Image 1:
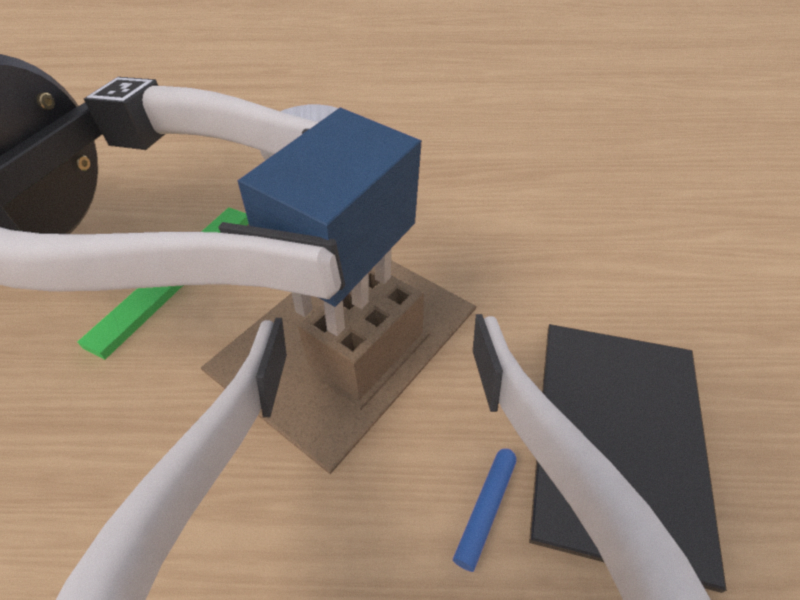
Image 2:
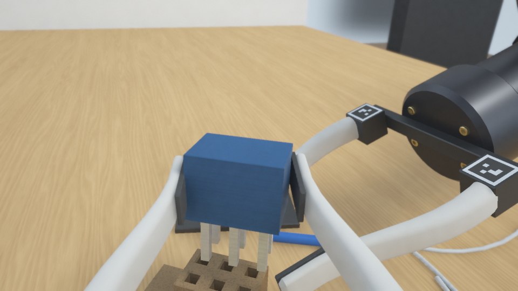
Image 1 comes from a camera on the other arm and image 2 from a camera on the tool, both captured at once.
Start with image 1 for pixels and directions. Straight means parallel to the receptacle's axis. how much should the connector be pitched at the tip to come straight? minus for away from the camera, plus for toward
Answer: +3°
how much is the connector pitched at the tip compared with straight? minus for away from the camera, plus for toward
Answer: -3°
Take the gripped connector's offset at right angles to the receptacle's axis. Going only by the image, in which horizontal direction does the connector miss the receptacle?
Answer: Leftward
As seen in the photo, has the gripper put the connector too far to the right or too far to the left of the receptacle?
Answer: It has put it too far to the left.
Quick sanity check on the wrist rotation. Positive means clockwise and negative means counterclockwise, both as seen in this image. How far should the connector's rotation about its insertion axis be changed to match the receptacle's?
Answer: 5°
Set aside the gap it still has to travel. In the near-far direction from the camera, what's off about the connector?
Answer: It's too near the camera.
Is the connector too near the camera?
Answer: Yes
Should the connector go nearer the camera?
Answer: No
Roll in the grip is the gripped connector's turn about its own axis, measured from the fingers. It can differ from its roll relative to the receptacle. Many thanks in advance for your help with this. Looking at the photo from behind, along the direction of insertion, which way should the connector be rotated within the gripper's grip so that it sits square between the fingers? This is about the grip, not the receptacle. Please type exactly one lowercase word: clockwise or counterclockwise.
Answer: counterclockwise
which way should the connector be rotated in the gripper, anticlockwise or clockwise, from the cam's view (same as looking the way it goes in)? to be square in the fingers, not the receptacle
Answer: anticlockwise
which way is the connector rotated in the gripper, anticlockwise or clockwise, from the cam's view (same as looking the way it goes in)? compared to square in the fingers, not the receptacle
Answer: clockwise
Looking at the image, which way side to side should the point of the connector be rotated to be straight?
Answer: Right
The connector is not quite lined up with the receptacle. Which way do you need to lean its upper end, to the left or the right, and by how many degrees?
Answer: To the left, 3°
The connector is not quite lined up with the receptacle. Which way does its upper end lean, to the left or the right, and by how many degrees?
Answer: To the right, 3°
